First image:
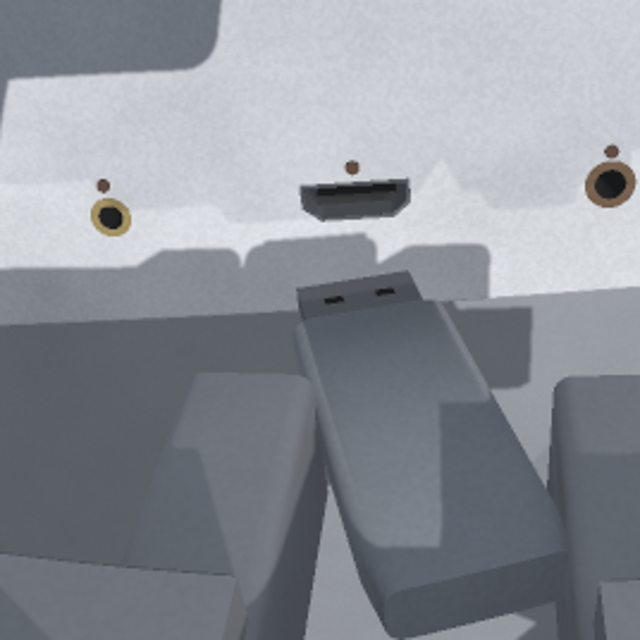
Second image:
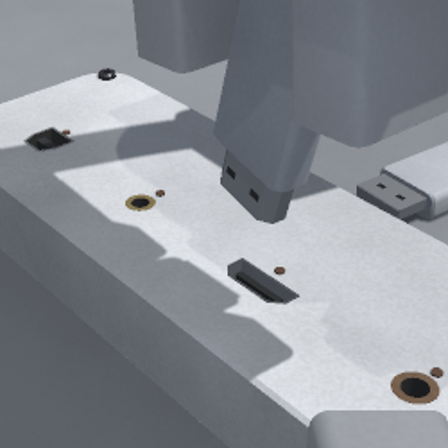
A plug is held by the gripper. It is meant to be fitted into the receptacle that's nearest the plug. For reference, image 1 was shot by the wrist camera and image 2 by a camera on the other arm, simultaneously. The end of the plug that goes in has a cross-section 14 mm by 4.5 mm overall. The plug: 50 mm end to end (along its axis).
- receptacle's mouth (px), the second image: [258, 282]
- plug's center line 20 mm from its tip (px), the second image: [272, 102]
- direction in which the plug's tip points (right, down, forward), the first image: [-0.31, -0.44, 0.85]
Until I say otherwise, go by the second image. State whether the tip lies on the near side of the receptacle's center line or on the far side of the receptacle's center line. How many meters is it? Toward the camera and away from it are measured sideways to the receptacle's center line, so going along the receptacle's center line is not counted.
0.002 m to the near side
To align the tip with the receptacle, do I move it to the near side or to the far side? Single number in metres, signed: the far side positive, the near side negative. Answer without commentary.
0.002
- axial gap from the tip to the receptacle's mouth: 0.019 m
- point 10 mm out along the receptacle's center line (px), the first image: [353, 235]
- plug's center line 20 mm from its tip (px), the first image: [392, 388]
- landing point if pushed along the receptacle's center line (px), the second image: [246, 289]
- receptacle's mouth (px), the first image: [355, 200]
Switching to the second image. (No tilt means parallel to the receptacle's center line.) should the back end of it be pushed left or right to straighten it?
left
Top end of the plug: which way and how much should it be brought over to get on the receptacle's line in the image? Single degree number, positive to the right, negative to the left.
-10°
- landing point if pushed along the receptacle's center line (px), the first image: [358, 220]
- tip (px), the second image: [248, 198]
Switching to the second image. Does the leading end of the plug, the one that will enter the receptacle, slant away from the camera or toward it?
away
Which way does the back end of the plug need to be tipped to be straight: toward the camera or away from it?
The back end needs to be tipped away from the camera.
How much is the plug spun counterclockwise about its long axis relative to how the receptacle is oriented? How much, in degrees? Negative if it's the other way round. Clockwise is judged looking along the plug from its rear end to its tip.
-2
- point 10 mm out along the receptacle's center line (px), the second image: [260, 236]
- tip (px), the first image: [353, 293]
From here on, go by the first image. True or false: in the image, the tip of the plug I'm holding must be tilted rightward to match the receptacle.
True
